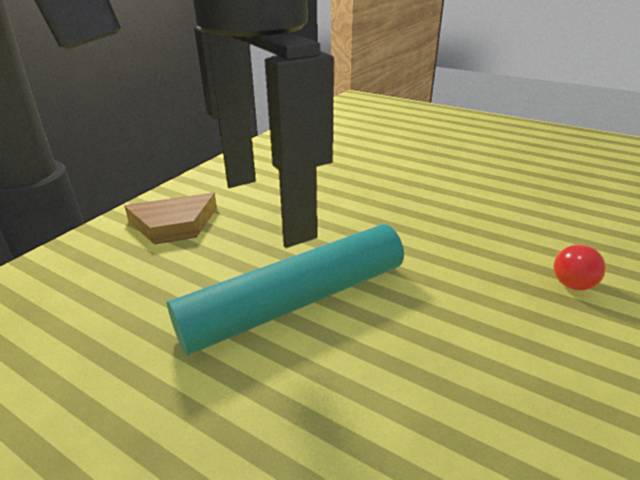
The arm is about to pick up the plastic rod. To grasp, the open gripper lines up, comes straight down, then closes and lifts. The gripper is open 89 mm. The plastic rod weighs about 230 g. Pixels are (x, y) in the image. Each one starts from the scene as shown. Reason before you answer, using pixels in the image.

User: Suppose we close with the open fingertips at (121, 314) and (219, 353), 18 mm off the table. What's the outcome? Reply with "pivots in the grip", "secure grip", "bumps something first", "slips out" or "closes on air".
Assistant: Way in: clear.
The fingers overlap it by 23 mm from their tips.
They meet a corner or a slope.
That's too steep for friction to hold.
Answer: slips out

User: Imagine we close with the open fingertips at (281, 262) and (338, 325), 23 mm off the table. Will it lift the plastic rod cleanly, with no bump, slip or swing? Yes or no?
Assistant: Way in: clear.
The fingers overlap it by 19 mm from their tips.
Width at the pads: 40 mm
Once gripped, the pads press on it about 5° from head-on.
Weight: about 230 g
Center of mass: (295, 282), 2 mm horizontally from the middle of where it's gripped
The pads can hold that.
Answer: Yes

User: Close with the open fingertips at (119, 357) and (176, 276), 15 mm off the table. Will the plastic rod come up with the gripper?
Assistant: Way in: clear.
Between the pads: nothing. They close 5 mm to the side of it.
Answer: No.

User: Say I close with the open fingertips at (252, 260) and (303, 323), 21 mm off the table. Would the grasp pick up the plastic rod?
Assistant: Way in: clear.
The fingers overlap it by 21 mm from their tips.
Width at the pads: 41 mm
Once gripped, the pads press on it about 5° from head-on.
Weight: about 230 g
Center of mass: (295, 282), 17 mm horizontally from the middle of where it's gripped
The pads can hold that.
Answer: Yes.

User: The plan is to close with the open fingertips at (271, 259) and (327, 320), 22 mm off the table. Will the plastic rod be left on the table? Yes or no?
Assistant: Way in: clear.
The fingers overlap it by 19 mm from their tips.
Width at the pads: 40 mm
Once gripped, the pads press on it about 5° from head-on.
Weight: about 230 g
Center of mass: (295, 282), 2 mm horizontally from the middle of where it's gripped
The pads can hold that.
Answer: No

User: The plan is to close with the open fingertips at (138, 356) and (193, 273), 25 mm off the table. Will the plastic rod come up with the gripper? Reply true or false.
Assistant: Way in: clear.
The fingers overlap it by 16 mm from their tips.
They meet a corner or a slope.
That's too steep for friction to hold.
Answer: false
